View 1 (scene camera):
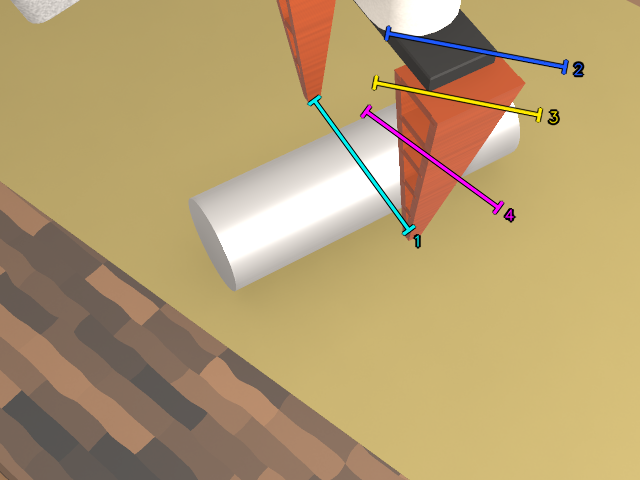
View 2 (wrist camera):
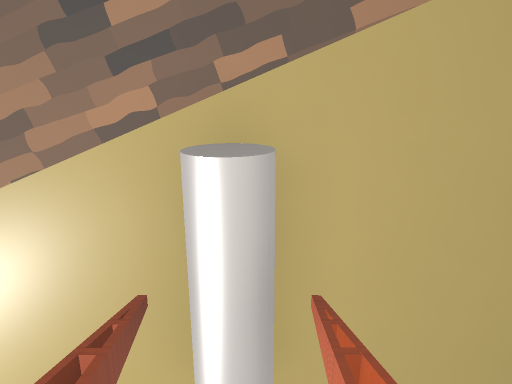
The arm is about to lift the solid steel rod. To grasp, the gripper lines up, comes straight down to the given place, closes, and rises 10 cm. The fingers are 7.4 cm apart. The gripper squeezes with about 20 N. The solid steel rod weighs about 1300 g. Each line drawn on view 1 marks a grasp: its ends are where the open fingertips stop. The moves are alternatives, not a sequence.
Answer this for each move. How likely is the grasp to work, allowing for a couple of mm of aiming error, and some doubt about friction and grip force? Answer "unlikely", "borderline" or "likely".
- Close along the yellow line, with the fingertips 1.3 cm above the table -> unlikely
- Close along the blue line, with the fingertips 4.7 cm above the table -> unlikely
